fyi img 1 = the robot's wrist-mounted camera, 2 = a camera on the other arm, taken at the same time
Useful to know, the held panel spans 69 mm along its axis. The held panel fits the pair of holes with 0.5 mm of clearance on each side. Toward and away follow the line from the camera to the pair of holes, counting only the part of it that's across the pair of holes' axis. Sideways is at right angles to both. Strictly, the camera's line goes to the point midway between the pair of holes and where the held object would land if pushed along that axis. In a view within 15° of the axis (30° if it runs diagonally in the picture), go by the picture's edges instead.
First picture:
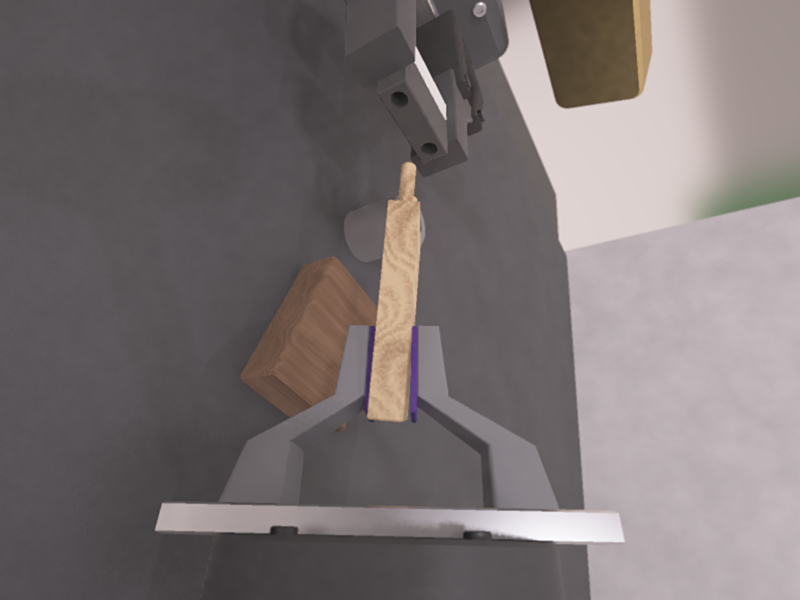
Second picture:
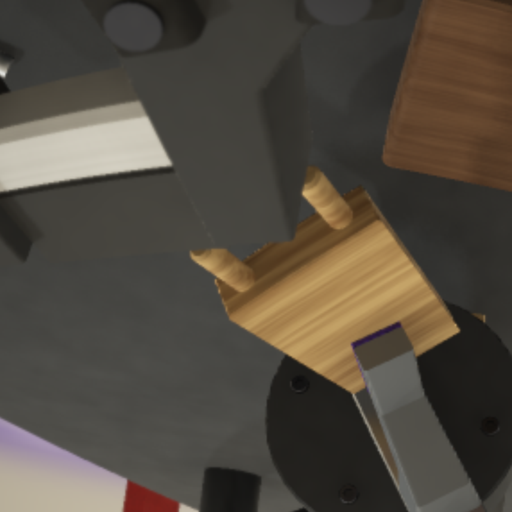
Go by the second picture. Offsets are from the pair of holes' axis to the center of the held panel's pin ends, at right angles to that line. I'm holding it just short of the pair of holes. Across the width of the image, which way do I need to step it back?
To the left.

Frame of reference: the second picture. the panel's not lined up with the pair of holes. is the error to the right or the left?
to the right

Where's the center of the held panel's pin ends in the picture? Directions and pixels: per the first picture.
(409, 182)

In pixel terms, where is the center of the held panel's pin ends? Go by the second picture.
(251, 211)

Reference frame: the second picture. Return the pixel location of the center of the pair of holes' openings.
(143, 229)

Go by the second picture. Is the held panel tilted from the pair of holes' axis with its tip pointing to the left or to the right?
Left

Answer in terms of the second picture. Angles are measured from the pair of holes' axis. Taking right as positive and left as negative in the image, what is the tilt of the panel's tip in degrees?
-15°

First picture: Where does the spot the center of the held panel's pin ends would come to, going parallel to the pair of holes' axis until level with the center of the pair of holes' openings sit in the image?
(410, 164)

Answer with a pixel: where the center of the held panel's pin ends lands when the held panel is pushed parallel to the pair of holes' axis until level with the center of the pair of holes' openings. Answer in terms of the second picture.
(236, 176)

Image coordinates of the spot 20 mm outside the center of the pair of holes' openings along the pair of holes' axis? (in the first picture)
(414, 178)

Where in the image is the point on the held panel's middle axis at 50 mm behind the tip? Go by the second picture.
(371, 322)

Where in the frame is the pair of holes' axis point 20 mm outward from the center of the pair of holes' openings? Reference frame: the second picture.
(195, 307)

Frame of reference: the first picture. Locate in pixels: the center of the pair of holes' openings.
(414, 126)

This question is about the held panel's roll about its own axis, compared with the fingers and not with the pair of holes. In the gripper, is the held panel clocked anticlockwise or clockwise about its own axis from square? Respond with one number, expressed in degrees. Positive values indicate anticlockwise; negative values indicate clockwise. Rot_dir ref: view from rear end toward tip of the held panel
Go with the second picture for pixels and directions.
0

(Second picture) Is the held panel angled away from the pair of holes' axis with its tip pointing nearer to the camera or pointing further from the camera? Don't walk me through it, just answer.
Nearer

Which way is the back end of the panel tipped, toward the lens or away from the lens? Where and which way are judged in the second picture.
Away from the lens

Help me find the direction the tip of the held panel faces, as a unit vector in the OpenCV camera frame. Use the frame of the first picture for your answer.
[0.08, -0.97, 0.25]

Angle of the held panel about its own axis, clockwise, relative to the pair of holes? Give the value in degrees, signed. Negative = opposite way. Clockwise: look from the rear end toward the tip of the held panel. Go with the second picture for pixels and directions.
27

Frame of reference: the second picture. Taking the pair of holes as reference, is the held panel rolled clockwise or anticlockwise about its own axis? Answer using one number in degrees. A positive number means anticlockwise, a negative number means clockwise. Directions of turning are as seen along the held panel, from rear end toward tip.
-27
